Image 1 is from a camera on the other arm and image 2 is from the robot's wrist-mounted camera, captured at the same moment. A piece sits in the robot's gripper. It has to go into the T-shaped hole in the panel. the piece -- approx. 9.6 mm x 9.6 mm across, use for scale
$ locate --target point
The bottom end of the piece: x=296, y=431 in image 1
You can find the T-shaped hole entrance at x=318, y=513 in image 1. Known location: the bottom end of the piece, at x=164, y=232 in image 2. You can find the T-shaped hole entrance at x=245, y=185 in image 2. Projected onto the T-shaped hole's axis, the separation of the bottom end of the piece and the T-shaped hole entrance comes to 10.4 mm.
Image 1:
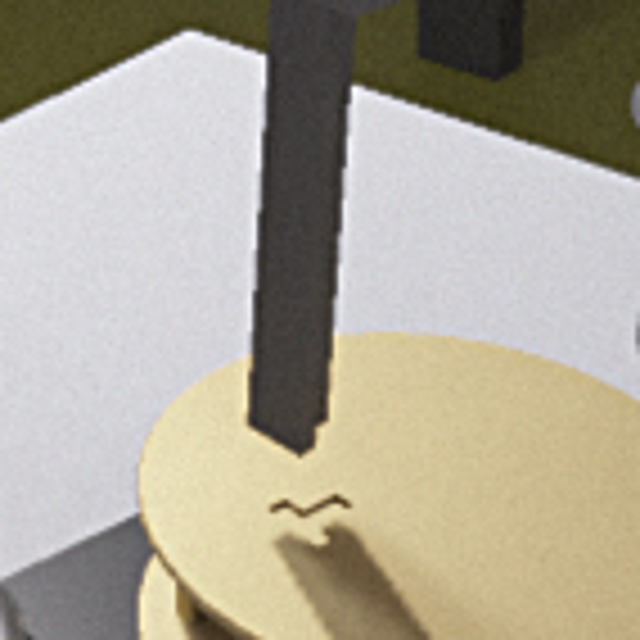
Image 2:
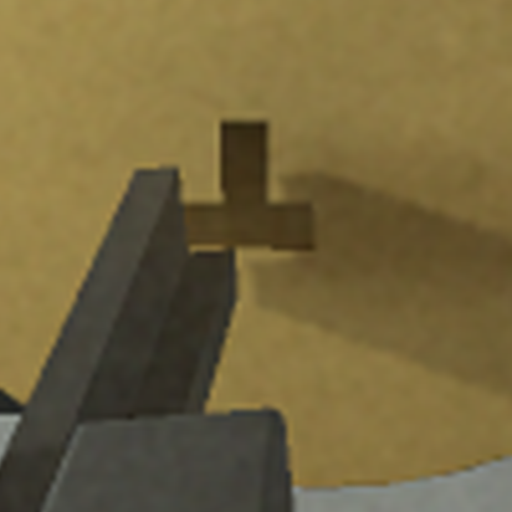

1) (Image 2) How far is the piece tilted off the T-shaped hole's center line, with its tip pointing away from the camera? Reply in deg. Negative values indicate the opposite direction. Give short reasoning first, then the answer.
If it were straight, the piece would be seen about 22° from end-on
It's seen about 18° from end-on
Its tail end leans 22 - 18 = 4° towards the camera, so its tip points away from the camera
So: 4
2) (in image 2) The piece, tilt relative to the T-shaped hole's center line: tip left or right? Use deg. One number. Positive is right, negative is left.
1
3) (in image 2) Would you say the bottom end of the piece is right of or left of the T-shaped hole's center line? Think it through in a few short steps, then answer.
Tip at x=164, y=232, T-shaped hole at x=245, y=185
Gap along the axis ≈ 10.4 mm
Pushed straight in, it lands at x=180, y=182
Its miss has a component of 63.2 px left
Scale that way ≈ 13.61 px/mm
Offset = 63.2 / 13.61 = 4.6 mm
So: left
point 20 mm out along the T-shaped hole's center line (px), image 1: x=320, y=387
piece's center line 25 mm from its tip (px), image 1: x=306, y=266
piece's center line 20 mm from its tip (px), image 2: x=128, y=325
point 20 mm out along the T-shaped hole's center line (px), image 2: x=219, y=287
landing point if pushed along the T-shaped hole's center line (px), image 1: x=295, y=494
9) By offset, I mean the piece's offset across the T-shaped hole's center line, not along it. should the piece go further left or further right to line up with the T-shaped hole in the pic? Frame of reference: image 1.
further right
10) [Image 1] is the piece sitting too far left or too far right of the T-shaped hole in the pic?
too far left
